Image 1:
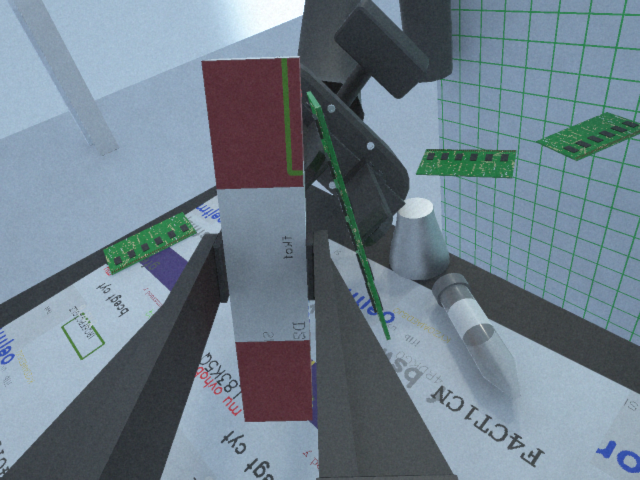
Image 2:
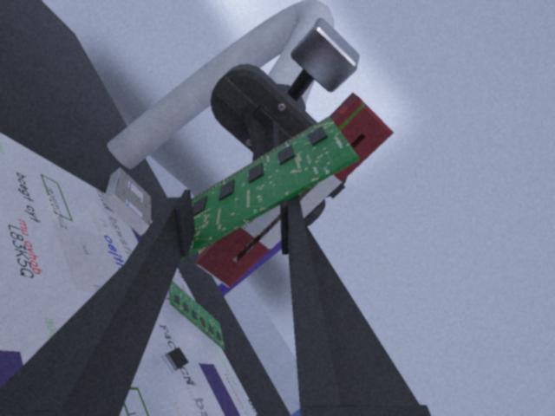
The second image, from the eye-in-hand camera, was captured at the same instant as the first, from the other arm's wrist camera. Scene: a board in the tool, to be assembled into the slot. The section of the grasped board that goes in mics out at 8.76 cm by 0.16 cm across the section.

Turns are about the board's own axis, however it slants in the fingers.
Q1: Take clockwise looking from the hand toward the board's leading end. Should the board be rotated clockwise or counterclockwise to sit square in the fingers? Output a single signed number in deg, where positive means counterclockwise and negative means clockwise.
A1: -29.9

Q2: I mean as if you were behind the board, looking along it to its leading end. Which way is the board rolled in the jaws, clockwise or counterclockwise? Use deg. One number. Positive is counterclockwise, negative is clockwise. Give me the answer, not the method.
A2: 29.9

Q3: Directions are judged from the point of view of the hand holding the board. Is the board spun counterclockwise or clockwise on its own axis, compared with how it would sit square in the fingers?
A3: counterclockwise

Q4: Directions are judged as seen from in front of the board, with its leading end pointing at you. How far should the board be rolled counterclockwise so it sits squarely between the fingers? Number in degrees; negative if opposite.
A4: 29.9
